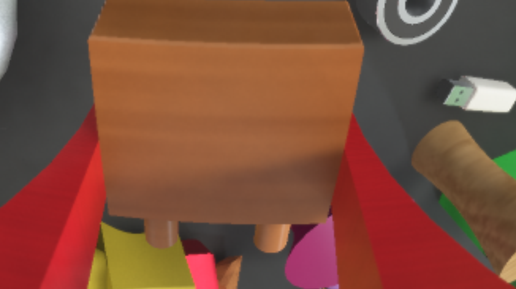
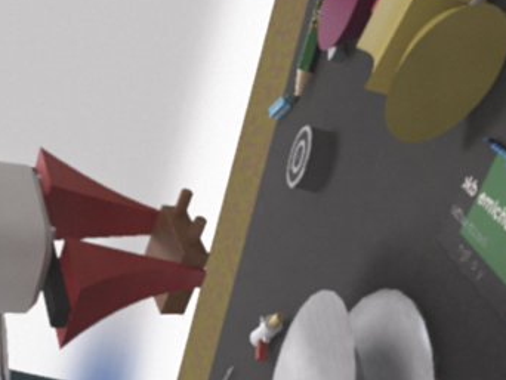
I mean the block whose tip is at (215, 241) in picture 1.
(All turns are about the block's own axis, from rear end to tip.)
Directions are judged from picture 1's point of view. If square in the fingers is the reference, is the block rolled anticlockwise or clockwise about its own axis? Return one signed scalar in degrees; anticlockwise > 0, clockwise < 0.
0
